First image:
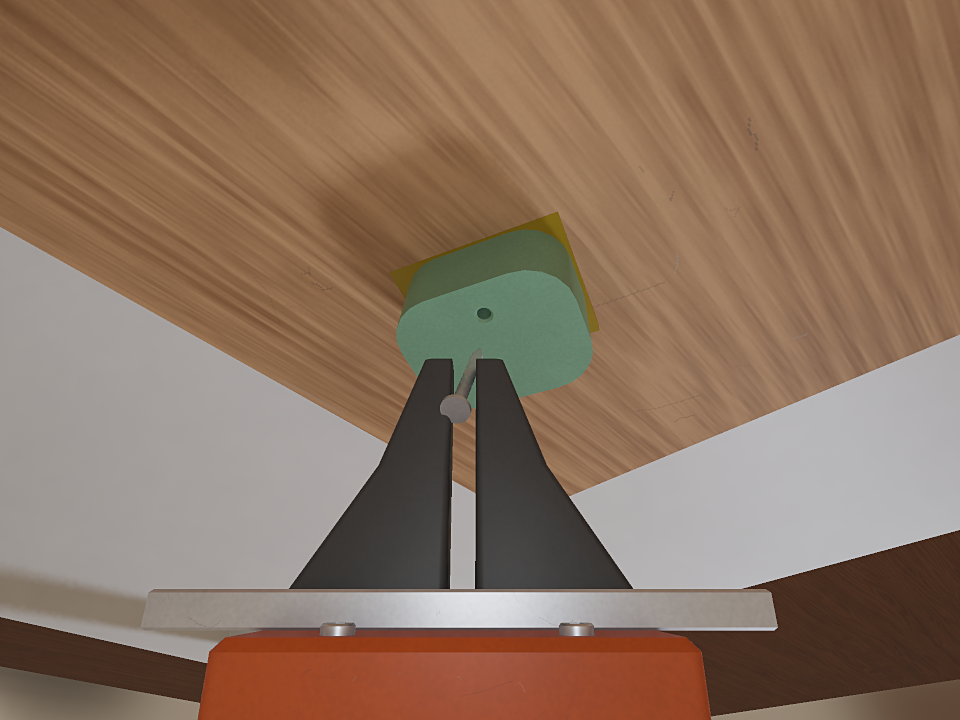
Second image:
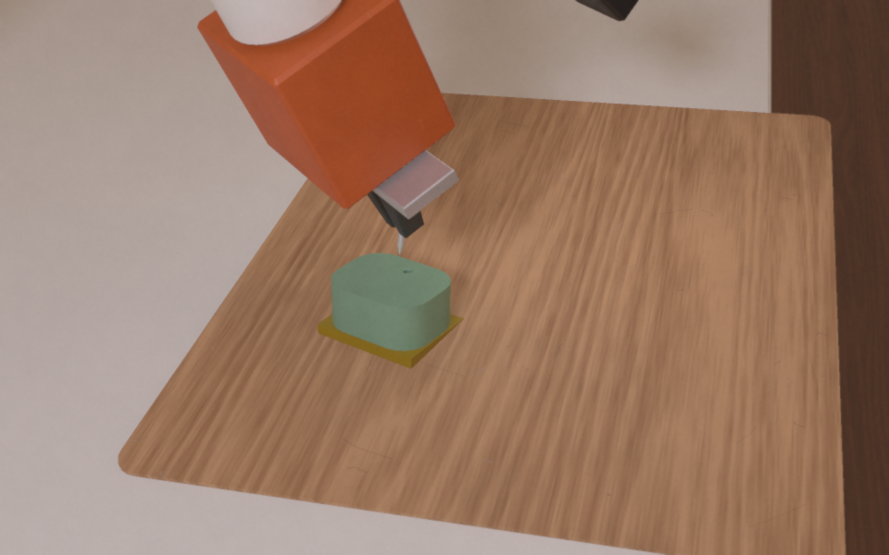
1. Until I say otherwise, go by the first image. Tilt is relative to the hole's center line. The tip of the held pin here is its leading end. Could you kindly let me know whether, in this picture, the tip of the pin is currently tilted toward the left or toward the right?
The tip is tilted toward the right.
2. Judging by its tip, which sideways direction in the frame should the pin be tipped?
Left
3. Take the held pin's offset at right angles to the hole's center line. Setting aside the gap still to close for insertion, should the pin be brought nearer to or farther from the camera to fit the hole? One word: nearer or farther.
nearer
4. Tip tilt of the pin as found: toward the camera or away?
As found, the tip is tilted 11° away from the camera.
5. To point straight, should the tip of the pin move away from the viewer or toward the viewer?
toward
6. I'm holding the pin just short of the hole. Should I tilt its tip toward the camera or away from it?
Toward the camera.
